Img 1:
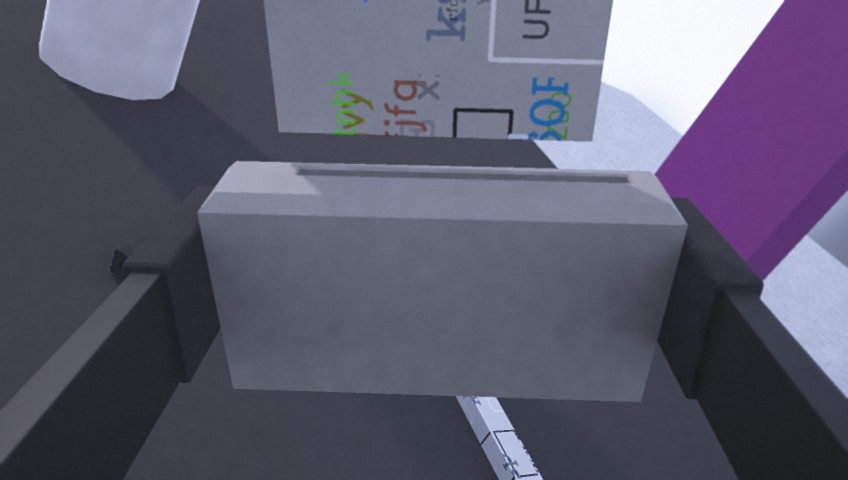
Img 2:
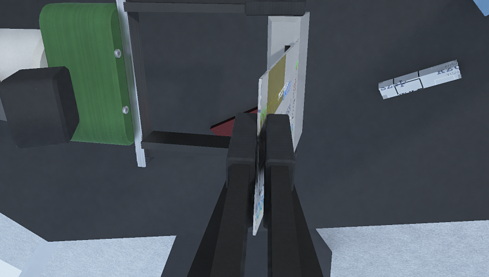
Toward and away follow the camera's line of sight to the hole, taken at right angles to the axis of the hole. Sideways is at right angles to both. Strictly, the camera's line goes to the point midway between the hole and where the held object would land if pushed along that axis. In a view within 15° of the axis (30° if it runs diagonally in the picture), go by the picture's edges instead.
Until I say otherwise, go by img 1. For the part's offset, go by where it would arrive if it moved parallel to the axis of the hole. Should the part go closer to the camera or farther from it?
Closer

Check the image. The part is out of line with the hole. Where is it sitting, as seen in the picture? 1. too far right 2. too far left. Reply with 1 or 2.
2

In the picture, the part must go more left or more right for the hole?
More right

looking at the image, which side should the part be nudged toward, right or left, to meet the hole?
right
